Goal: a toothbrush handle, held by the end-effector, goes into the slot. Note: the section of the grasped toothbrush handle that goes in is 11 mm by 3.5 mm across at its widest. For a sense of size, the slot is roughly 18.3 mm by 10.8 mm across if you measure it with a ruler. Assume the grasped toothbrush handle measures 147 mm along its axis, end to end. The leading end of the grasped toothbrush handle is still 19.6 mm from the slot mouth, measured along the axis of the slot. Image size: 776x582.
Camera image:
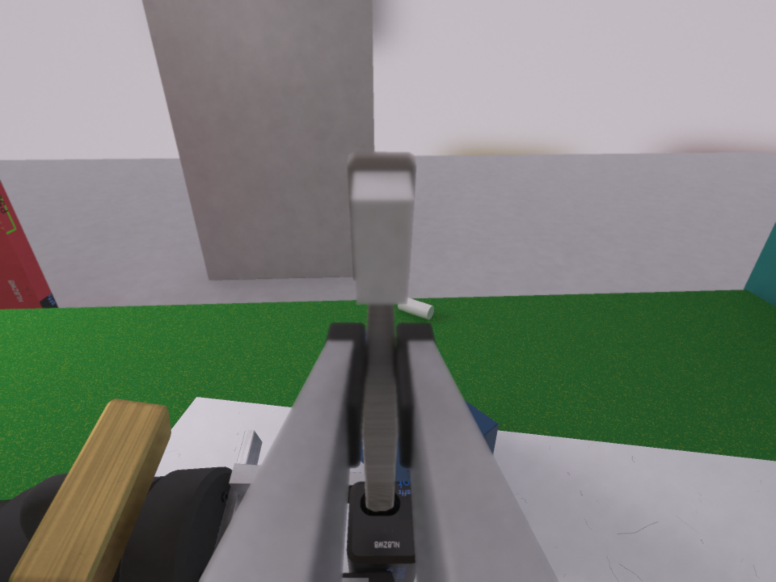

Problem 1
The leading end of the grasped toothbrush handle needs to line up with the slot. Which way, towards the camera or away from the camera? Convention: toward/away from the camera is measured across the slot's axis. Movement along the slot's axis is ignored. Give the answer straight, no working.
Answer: Away
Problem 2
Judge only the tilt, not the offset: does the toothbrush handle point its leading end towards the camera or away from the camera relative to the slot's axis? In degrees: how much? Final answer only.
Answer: Towards, 1°
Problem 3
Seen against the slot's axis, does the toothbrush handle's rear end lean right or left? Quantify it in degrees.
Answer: Left, 1°
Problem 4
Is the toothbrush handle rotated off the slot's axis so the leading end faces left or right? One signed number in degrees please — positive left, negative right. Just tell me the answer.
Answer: -1
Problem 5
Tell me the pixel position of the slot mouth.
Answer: [380, 503]
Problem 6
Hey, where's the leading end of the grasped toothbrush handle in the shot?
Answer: [379, 508]
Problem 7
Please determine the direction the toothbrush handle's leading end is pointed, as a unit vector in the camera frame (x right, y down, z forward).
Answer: [-0.02, 0.74, 0.67]
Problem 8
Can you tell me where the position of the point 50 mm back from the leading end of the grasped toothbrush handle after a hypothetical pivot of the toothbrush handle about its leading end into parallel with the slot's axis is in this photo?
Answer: [382, 449]
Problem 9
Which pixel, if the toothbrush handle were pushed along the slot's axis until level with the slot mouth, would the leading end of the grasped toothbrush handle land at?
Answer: [379, 525]
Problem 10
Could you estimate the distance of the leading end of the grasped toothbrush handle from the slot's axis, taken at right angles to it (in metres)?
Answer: 0.009 m
